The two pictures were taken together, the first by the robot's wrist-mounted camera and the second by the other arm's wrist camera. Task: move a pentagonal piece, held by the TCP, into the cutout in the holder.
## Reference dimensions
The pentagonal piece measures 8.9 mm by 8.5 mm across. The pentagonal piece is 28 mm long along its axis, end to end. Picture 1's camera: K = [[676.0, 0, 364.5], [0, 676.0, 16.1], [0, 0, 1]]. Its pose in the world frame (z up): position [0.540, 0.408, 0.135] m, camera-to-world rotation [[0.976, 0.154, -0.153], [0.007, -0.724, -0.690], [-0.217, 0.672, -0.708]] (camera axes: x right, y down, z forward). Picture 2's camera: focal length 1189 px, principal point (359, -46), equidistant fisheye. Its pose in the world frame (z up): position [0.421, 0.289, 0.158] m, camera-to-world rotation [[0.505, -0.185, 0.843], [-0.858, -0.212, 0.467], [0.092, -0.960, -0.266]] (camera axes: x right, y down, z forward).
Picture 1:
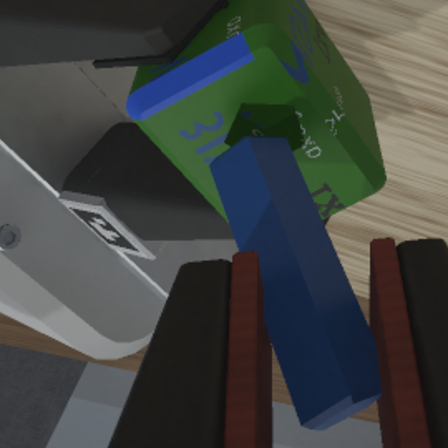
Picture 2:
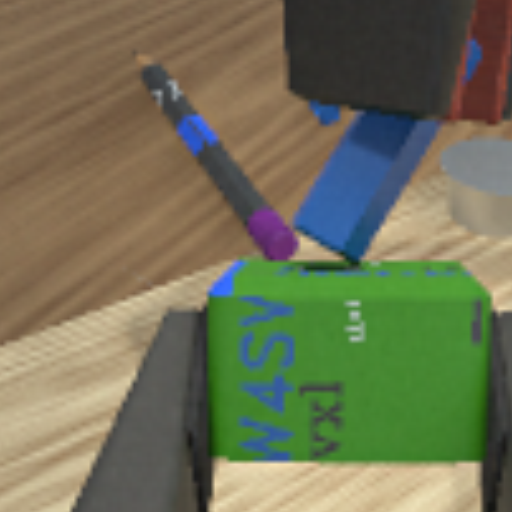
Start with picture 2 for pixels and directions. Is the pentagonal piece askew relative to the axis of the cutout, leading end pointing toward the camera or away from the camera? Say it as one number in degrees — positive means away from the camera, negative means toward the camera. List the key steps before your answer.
If it were straight, the pentagonal piece would be seen about 85° from end-on
It's seen about 91° from end-on
Its rear end leans 91 - 85 = 6° away from the camera, so its leading end points toward the camera
Answer: -6

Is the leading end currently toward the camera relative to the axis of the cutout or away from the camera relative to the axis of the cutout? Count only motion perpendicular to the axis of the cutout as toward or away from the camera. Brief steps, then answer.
Picture 2: leading end at (320, 245), cutout at (324, 266)
Picture 1: leading end at (246, 153), cutout at (265, 133)
Let g be the gap along the axis, d the offset away from picture 2's camera, and s the offset to the right in picture 2
s ≈ -0.5 mm
In picture 2 it looks 2.3 mm out along the axis: 0.99 g + 0.11 d = 2.3
In picture 1 it looks -2.1 mm across the axis (right is positive): 0.82 d + 0.57 s = -2.1
Solving: g = 2.6 mm, d = -2.2 mm
Answer: toward

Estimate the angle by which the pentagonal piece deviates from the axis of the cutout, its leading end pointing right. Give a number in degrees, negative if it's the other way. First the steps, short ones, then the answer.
Leading end at (320, 245)
10 mm back along its center line: (367, 167)
If it were straight, that would be at (321, 153)
The difference has a component of 46.7 px right
At about 9.29 px/mm, that's 46.7 / 9.29 = 5.0 mm
Its rear end leans asin(5.0 / 10) = 30° that way, so its leading end points left
Answer: -30

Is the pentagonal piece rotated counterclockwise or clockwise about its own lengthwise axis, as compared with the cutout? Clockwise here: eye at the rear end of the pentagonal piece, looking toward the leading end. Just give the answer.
clockwise

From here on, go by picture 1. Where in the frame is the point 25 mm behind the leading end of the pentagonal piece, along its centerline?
(336, 379)

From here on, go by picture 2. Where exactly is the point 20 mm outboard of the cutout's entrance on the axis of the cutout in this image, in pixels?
(326, 86)

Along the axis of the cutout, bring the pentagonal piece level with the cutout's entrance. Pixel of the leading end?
(320, 268)

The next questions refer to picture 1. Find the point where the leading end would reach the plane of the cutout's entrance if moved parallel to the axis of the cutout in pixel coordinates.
(247, 138)

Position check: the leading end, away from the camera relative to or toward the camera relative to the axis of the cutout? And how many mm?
away, 0.8 mm
